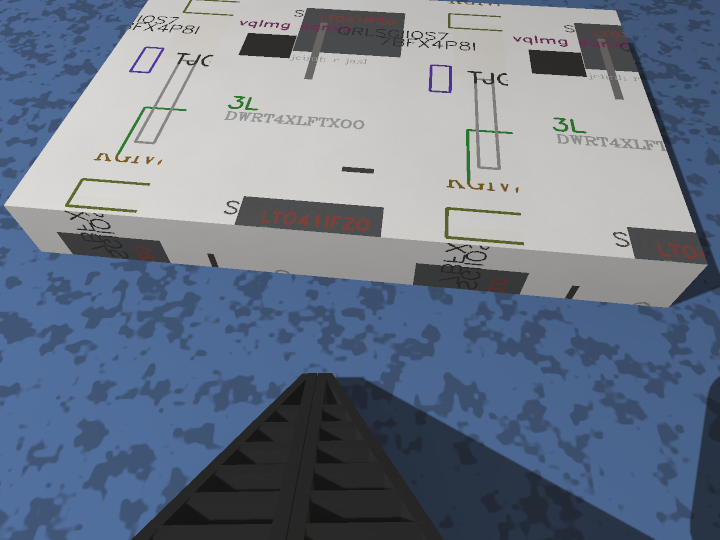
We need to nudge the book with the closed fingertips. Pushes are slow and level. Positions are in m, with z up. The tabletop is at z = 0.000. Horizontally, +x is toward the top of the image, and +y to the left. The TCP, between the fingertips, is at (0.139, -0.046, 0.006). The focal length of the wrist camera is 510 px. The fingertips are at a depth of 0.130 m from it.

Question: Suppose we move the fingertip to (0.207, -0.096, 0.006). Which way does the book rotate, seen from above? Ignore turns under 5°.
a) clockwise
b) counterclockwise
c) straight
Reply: b

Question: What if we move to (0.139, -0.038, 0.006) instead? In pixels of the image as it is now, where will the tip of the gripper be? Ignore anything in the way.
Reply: (285, 390)

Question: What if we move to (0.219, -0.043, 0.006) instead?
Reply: (322, 172)

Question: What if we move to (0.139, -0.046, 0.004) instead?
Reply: (318, 392)
